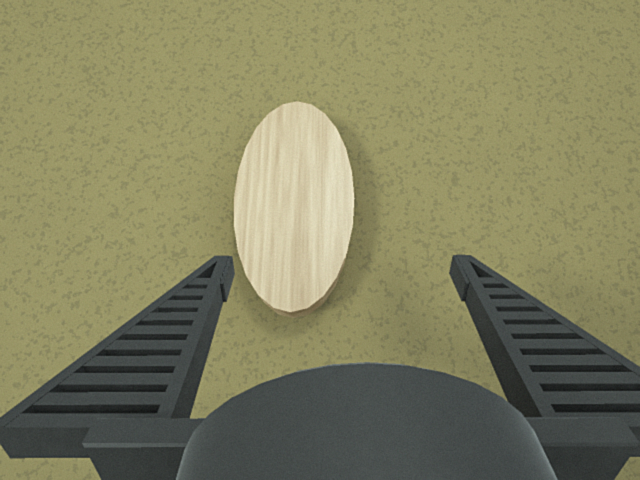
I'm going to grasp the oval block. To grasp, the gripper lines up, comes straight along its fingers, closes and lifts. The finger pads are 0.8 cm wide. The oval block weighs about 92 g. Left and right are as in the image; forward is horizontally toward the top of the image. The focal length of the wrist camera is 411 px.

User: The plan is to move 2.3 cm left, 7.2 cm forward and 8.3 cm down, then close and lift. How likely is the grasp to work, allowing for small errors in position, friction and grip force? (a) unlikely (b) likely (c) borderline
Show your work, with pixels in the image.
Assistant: Open fingertips: [231, 181] and [357, 180]
Their height above the table: 1.4 cm
Way in: clear.
The fingers overlap it by 2.0 cm from their tips.
Width at the pads: 6.5 cm
Once gripped, the pads press on it head-on.
Weight: about 92 g
Center of mass: [295, 206]
The pads can hold that.
Answer: b
